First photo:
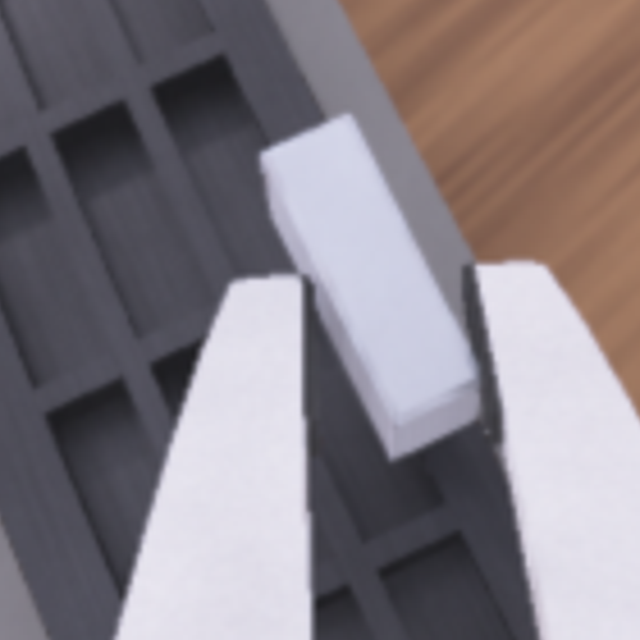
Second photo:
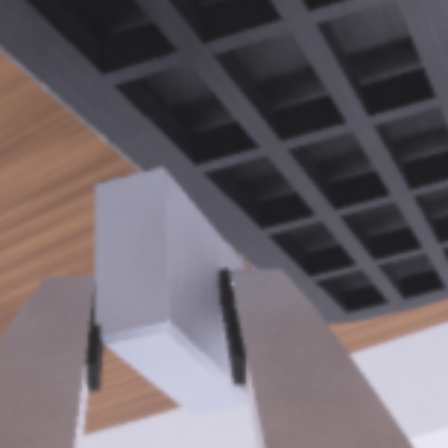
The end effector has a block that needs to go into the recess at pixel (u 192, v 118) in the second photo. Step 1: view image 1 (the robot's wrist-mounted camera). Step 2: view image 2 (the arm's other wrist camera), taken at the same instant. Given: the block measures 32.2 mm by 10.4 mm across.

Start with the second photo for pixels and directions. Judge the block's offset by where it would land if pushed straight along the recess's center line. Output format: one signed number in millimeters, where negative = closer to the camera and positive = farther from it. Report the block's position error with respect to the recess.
5.5

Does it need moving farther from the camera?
No.

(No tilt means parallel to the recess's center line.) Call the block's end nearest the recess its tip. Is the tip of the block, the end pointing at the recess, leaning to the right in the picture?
Yes

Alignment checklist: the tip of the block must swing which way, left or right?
left

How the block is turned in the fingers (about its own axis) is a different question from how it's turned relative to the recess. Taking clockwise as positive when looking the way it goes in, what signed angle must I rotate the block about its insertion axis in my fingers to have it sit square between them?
22°

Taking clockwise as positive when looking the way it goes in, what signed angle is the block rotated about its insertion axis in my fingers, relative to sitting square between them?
-22°

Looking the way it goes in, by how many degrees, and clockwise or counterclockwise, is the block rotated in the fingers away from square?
It's rotated 22° counterclockwise away from square.

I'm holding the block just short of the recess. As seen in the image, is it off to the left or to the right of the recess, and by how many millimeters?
To the left, 5.0 mm

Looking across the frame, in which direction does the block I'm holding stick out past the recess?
To the left.

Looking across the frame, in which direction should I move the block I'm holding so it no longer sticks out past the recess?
To the right.

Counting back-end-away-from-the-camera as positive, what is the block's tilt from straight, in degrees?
-9 degrees

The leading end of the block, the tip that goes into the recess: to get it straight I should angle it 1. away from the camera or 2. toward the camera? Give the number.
2
